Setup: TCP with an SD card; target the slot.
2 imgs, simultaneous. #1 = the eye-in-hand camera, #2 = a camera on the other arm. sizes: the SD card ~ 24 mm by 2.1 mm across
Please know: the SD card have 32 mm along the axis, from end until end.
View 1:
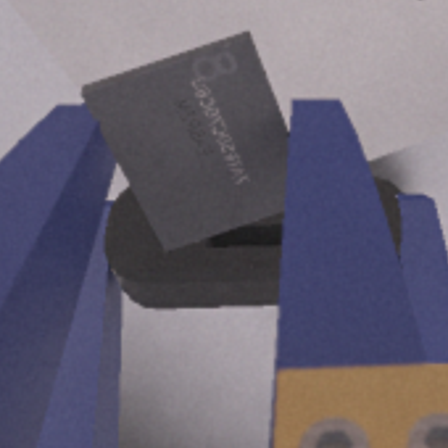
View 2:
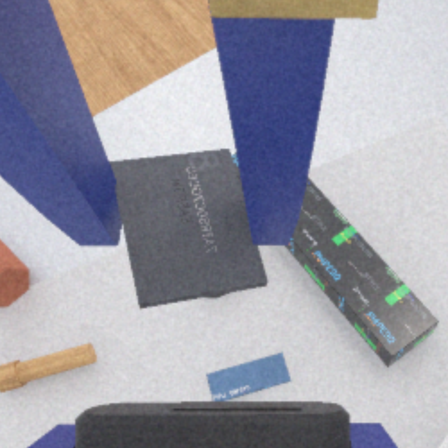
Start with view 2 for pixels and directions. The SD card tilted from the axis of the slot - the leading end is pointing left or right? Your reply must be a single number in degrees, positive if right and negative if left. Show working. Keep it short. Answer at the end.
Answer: Leading end at (205, 295)
30 mm back along its center line: (173, 165)
If it were straight, that would be at (204, 132)
The difference has a component of 34.9 px left
At about 5.3 px/mm, that's 34.9 / 5.3 = 6.6 mm
Its rear end leans asin(6.6 / 30) = 13° that way, so its leading end points right
Final answer: 13

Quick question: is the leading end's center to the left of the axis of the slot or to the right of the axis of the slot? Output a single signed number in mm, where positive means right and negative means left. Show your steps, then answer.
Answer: Leading end at (205, 295), slot at (236, 409)
Gap along the axis ≈ 22.4 mm
Pushed straight in, it lands at (206, 415)
Its miss has a component of 30.7 px left
Scale that way ≈ 5.25 px/mm
Offset = 30.7 / 5.25 = 5.8 mm
Final answer: -5.8

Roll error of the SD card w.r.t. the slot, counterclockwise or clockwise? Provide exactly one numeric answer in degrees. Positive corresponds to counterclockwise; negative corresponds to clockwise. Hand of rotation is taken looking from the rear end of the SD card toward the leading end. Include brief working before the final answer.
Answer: Across its leading end, its midline runs from (139, 307) to (267, 284)
Matched to the slot, that would run from (142, 312) to (267, 278)
So it's rolled about 12° counterclockwise
Final answer: 12

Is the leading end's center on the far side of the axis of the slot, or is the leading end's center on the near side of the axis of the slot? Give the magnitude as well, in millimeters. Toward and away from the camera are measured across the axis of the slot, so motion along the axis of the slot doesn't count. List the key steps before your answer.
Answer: View 2: leading end at (205, 295), slot at (236, 409)
View 1: leading end at (240, 222), slot at (278, 235)
Let g be the gap along the axis, d the offset away from view 2's camera, and s the offset to the right in view 2
s ≈ -5.9 mm
In view 2 it looks 21.3 mm out along the axis: 0.99 g + 0.15 d = 21.3
In view 1 it looks 2.7 mm out along the axis: 0.37 g + 0.93 d + 0.03 s = 2.7
Solving: g = 22.4 mm, d = -5.8 mm
Final answer: 5.8 mm to the near side

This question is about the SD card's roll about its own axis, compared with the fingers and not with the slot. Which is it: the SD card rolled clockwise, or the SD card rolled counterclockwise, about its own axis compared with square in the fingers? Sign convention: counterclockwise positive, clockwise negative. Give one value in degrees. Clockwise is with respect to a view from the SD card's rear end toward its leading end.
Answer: 9

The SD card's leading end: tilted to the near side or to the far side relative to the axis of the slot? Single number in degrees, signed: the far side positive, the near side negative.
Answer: -24

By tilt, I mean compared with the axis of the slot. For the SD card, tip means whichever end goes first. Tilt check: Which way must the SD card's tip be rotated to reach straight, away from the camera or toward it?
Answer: The tip must be rotated 24° away from the camera.
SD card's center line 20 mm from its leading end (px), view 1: (196, 126)
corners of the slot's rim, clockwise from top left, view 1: (207, 226), (349, 222), (349, 243), (205, 247)
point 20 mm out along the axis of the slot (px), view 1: (274, 188)
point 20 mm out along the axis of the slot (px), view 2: (236, 309)
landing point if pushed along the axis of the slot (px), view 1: (249, 272)
